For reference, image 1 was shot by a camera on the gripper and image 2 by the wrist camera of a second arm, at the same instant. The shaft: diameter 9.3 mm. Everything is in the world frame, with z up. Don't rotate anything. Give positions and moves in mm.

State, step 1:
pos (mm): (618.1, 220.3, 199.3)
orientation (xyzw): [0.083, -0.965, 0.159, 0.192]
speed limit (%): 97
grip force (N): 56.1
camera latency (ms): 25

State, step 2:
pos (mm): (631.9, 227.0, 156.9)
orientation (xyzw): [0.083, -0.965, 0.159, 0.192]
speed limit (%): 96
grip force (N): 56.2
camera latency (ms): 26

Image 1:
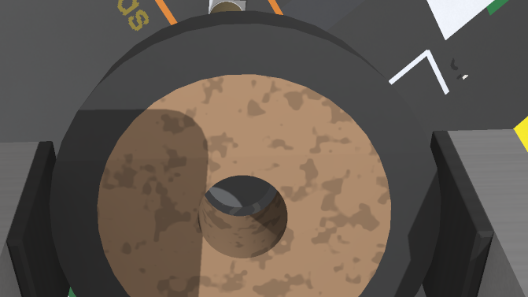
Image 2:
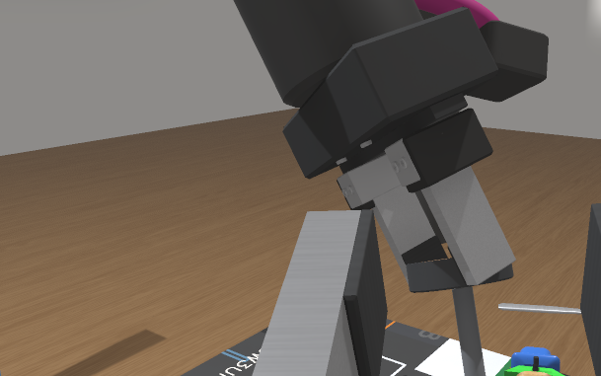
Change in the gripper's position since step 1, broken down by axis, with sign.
(13.8, 6.7, -42.4)
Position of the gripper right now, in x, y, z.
(631.9, 227.0, 156.9)
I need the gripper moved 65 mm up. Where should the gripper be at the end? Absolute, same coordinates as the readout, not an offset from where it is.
(631.9, 227.0, 221.9)
